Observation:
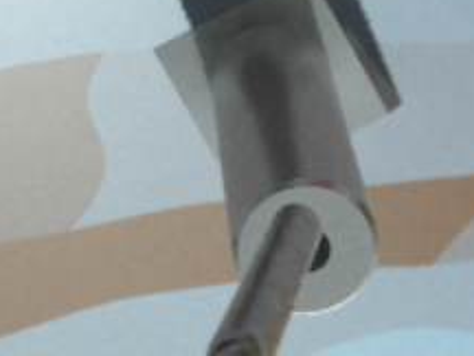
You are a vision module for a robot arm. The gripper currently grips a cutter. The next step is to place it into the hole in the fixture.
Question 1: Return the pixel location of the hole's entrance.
(306, 250)

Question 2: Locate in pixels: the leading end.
(297, 228)

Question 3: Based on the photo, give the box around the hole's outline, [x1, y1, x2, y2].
[281, 226, 330, 273]

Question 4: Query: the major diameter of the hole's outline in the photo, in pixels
50

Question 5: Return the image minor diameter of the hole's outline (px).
46

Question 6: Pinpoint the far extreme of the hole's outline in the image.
(310, 272)

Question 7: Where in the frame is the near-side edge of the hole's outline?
(301, 227)

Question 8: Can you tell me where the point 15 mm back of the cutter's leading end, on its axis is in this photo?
(262, 307)

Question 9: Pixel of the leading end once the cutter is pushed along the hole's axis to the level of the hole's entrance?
(282, 154)

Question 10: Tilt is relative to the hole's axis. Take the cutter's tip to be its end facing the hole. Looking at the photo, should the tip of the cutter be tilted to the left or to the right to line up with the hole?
To the left.

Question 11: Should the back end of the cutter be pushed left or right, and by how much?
Right, 10.1°

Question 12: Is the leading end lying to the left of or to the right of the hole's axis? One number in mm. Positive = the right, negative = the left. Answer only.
-0.3

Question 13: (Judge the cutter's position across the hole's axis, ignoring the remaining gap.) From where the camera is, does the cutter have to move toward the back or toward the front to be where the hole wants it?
back

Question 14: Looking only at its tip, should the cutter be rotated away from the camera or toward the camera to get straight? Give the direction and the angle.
Toward the camera, 17.5°

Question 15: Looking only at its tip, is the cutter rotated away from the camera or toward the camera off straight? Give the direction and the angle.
Away from the camera, 17.5°
